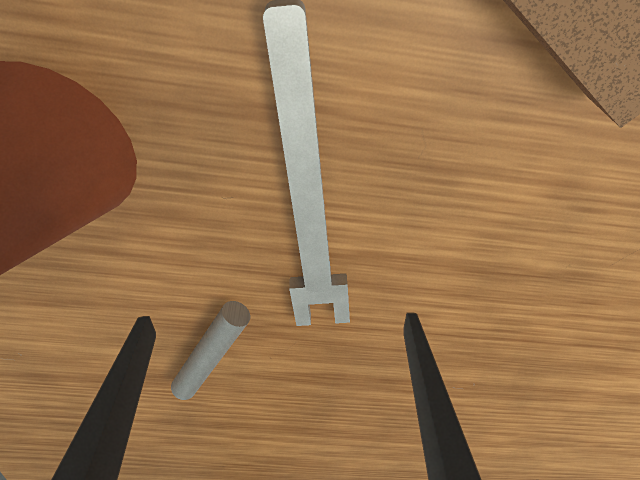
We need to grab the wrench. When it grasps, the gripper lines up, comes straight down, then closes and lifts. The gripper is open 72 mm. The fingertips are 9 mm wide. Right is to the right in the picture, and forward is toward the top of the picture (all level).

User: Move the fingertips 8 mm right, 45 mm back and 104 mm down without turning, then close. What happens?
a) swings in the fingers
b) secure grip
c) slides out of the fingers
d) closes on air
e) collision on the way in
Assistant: b
